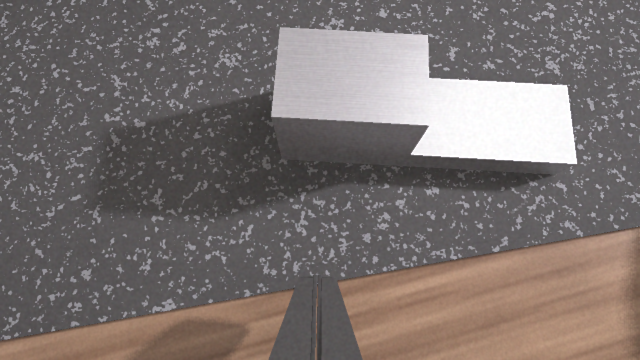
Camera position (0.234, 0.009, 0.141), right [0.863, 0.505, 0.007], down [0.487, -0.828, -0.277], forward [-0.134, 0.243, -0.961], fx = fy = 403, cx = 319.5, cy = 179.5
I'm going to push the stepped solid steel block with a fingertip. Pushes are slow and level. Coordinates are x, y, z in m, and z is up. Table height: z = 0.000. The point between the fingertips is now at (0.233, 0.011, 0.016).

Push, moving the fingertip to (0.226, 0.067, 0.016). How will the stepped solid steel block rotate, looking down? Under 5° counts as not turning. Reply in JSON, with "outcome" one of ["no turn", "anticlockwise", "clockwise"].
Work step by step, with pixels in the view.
The push goes from (317, 286) to (385, 128).
In the view, it goes mostly up.
The center of mass is at (390, 110).
The push's line passes through the center of mass.
Pushing up, through the center of mass, slides it with almost no turn.
Answer: {"outcome": "no turn"}
